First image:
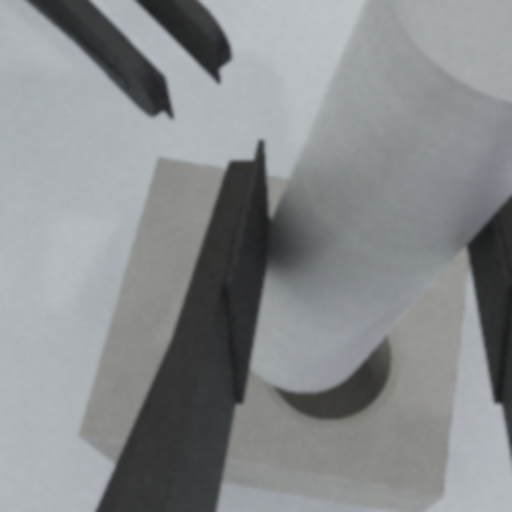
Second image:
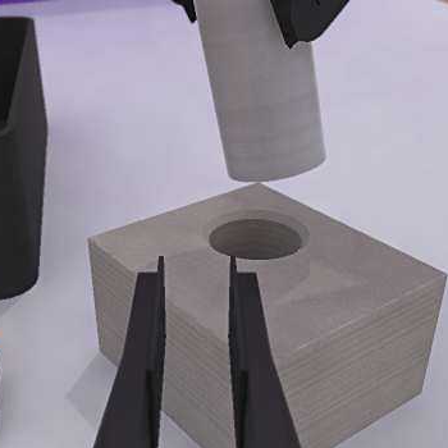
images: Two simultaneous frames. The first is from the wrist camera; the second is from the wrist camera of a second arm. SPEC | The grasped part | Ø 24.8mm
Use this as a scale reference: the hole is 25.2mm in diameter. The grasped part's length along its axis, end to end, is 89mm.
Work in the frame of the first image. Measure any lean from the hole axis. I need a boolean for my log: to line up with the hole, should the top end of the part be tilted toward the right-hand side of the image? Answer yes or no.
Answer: no
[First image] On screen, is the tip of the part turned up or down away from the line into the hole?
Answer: down
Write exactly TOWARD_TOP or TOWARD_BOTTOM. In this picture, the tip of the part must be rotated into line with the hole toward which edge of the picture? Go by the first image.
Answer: TOWARD_TOP
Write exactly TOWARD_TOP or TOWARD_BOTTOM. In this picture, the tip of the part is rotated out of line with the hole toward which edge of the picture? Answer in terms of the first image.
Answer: TOWARD_BOTTOM
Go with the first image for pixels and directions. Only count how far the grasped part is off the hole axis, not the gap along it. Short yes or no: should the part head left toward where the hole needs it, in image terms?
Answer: No
